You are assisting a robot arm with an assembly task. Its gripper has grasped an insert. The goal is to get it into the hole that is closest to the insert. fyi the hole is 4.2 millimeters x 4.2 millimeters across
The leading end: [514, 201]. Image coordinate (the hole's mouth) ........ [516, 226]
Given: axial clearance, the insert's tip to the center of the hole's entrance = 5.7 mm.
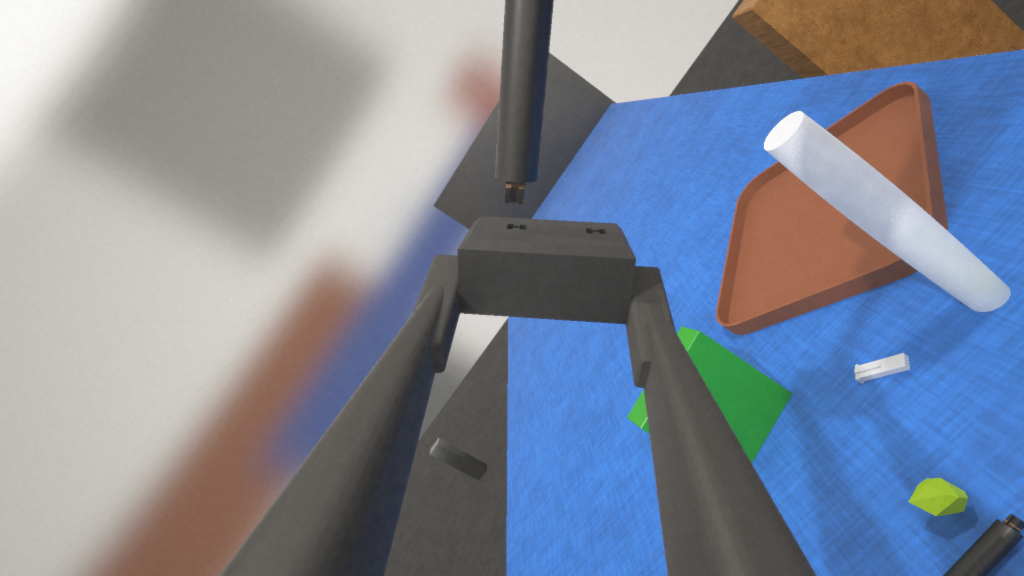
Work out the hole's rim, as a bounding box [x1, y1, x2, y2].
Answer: [506, 224, 526, 229]
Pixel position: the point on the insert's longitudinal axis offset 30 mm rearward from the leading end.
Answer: [525, 46]
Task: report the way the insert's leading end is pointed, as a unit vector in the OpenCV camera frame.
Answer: [-0.07, 0.92, 0.37]
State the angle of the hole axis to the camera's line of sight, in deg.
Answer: 75°
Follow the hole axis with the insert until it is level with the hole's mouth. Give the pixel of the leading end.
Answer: [513, 227]
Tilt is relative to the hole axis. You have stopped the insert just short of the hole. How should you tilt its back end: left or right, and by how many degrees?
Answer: Left, 2°
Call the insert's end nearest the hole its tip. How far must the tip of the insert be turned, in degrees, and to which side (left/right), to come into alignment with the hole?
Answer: 2 degrees, right
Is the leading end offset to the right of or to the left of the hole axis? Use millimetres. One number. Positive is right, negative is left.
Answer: -0.7
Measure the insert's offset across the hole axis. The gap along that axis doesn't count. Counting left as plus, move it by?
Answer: -0.7 mm
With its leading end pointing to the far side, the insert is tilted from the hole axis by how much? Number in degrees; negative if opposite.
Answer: 0
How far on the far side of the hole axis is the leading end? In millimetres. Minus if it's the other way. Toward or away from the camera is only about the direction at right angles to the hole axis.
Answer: -0.8
